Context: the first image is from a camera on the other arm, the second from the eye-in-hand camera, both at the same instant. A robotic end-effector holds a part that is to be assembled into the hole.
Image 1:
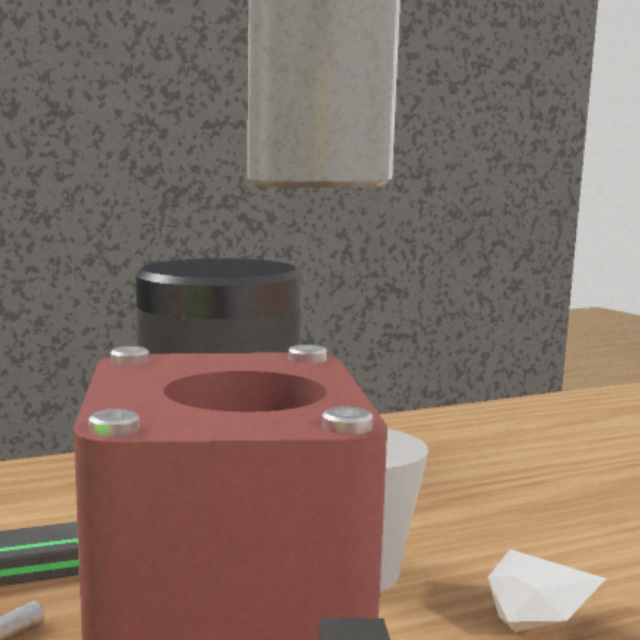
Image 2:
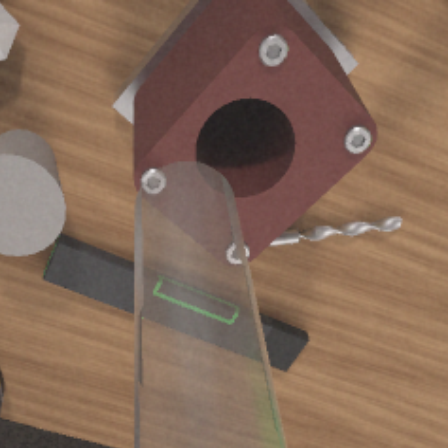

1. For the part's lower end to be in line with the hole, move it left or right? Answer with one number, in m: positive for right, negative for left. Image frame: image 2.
0.0163

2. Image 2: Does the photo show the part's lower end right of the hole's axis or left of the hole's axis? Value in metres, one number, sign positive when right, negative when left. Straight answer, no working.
-0.0163

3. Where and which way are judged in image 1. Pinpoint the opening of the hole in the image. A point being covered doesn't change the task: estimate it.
[245, 389]

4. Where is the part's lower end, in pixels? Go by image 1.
[318, 184]

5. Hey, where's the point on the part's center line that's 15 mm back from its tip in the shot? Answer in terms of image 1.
[321, 84]

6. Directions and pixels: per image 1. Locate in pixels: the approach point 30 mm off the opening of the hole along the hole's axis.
[246, 189]

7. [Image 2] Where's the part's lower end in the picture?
[184, 208]

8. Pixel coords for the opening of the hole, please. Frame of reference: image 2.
[245, 150]

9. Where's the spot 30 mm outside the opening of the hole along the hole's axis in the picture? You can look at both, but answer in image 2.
[259, 205]

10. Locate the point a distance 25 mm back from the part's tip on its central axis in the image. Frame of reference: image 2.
[190, 267]

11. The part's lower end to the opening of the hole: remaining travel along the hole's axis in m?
0.0302 m

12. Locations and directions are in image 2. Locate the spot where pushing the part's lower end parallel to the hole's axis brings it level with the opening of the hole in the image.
[178, 152]

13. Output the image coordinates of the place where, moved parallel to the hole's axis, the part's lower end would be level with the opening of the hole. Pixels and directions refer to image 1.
[314, 371]
